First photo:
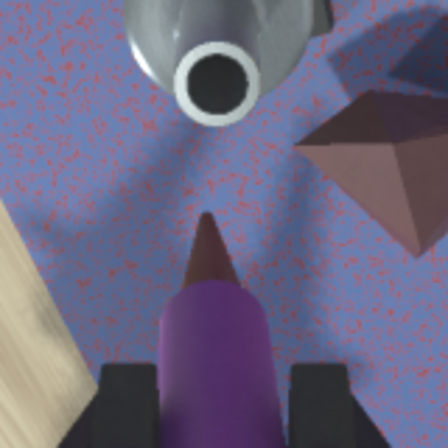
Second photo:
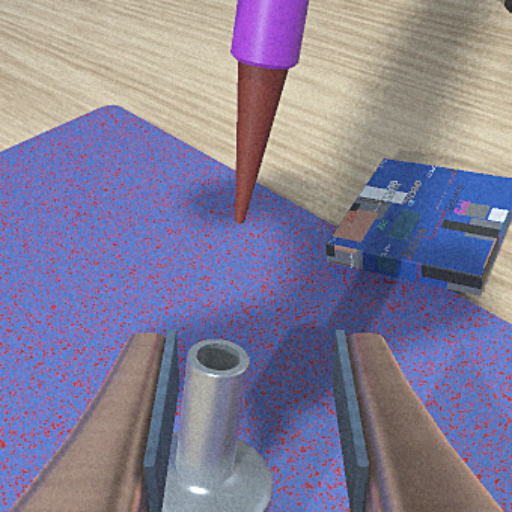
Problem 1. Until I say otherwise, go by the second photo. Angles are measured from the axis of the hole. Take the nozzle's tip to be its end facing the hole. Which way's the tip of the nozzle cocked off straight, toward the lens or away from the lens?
Toward
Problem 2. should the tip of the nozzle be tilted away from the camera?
yes
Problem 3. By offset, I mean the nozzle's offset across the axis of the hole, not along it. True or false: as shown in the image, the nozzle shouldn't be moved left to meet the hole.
False
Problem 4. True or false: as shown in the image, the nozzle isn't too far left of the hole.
True
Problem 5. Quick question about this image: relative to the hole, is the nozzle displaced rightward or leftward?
It's displaced rightward.
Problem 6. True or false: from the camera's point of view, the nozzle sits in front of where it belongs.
True
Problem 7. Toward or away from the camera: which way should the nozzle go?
Away from the camera
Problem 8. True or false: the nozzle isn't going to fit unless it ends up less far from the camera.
False
